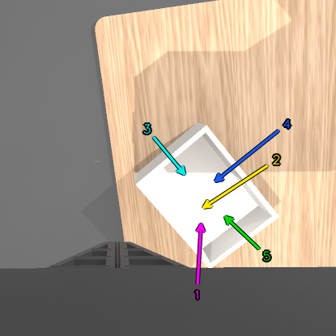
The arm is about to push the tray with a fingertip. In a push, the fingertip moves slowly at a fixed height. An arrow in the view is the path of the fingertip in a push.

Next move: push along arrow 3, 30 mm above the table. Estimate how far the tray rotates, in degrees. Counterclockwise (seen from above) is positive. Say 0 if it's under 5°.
0
